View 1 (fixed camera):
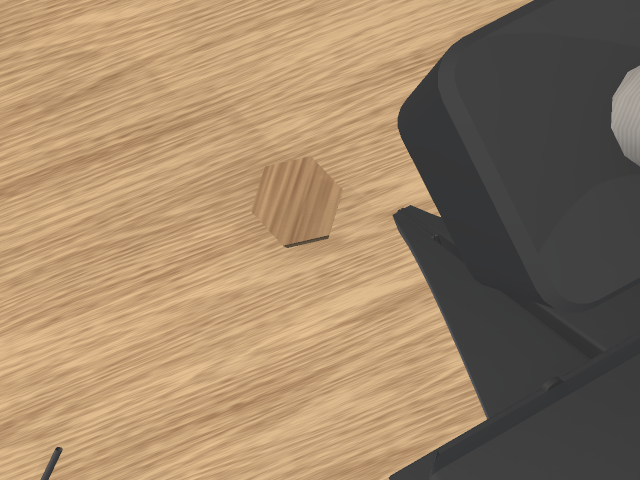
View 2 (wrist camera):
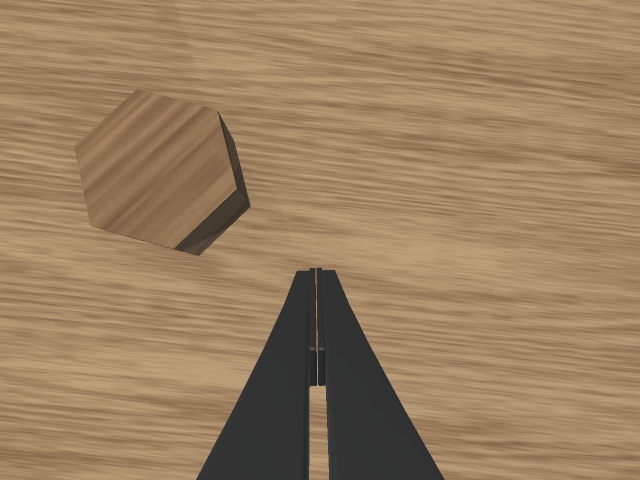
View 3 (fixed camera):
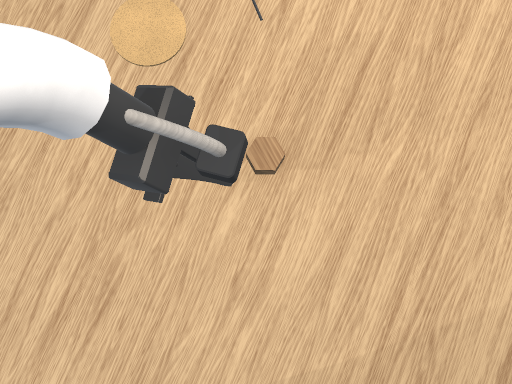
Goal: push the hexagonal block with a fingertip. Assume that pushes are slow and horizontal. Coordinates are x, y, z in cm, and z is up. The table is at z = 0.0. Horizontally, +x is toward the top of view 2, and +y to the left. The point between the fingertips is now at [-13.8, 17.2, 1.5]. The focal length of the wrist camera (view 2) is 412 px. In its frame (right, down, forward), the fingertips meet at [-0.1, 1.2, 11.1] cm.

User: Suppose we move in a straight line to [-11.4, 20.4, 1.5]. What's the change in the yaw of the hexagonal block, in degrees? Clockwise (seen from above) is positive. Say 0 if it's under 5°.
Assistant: 0
